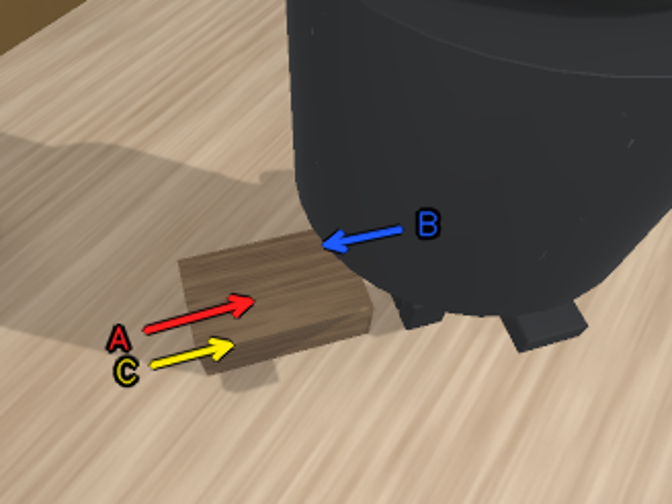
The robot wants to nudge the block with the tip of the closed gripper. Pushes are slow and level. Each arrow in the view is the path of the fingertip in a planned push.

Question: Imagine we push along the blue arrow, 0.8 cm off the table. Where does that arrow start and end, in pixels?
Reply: From (399, 229) to (326, 244)

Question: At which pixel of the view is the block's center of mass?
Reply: (275, 297)

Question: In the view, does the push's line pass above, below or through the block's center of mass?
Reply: Above it

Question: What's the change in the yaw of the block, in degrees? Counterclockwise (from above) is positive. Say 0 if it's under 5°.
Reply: 7
